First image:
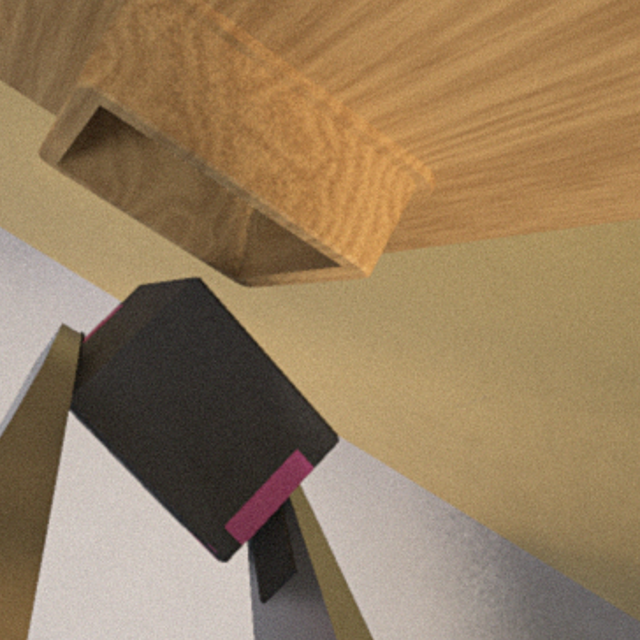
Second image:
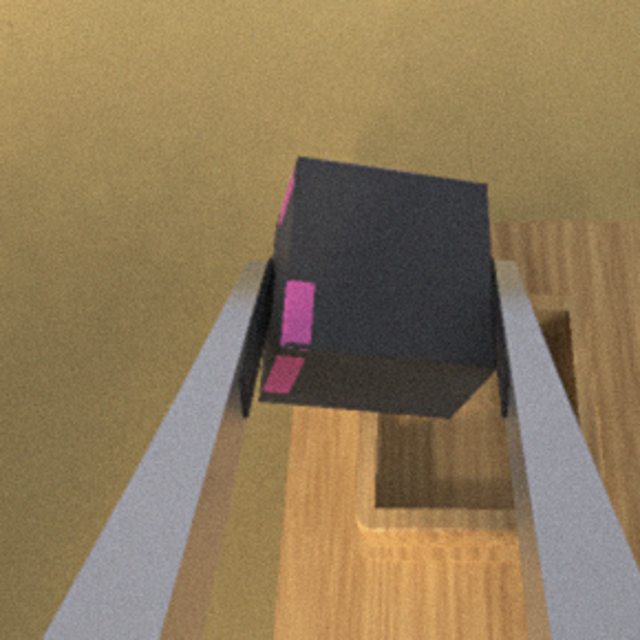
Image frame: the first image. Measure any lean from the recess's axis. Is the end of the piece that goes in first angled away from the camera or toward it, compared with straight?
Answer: away

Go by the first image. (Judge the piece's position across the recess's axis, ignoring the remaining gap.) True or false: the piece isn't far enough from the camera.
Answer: False

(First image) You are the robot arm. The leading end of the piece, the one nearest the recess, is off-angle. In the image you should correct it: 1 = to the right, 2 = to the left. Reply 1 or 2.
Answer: 2

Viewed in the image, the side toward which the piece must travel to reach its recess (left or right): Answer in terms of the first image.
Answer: Left

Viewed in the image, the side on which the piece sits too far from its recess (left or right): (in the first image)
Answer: Right

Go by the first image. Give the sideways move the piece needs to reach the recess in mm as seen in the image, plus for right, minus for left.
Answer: -16.5 mm
